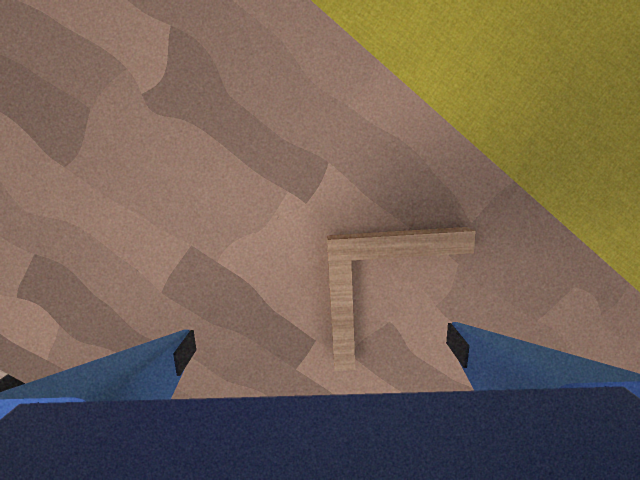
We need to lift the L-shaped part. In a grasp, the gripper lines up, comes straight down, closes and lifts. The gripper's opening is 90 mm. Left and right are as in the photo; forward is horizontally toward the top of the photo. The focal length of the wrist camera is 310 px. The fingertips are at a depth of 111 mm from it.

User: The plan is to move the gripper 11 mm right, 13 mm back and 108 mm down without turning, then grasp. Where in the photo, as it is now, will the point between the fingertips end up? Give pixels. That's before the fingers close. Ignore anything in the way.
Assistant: [335, 268]

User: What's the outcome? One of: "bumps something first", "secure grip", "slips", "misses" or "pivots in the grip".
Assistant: secure grip
